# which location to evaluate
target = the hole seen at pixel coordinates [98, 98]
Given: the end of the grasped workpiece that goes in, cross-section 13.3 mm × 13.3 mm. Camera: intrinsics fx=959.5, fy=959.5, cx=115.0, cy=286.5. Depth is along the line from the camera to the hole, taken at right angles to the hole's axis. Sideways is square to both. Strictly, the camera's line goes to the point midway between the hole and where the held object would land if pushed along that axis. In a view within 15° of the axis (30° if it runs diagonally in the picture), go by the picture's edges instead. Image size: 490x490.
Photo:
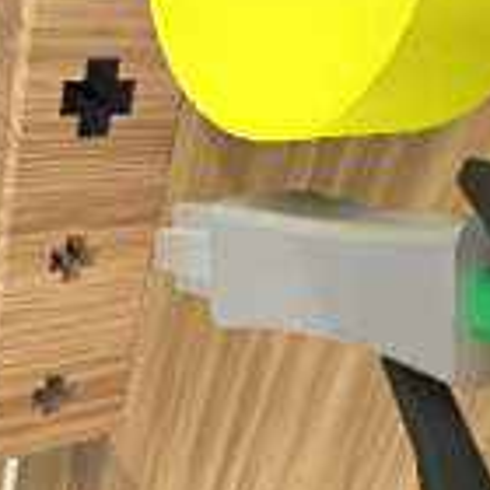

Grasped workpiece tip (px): (187, 244)
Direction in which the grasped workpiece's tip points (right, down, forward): [-0.52, -0.13, 0.84]
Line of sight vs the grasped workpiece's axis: 36°
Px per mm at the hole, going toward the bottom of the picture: 6.2
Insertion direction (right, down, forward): [-0.50, -0.49, 0.72]
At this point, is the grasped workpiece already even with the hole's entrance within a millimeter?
No
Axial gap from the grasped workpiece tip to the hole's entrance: 24 mm
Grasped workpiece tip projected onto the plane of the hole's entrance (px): (112, 182)
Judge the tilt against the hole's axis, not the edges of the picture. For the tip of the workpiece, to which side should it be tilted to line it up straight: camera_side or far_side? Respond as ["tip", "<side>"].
["tip", "camera_side"]
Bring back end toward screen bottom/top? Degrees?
Toward screen bottom, 18°
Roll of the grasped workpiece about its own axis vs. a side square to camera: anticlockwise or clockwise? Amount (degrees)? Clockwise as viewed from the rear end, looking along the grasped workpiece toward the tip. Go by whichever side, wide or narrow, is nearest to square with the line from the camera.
Anticlockwise, 14°
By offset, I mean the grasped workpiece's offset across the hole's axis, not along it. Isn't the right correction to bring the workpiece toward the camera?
Yes
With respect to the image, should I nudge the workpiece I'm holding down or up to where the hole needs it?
up
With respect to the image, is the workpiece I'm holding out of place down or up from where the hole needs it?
down
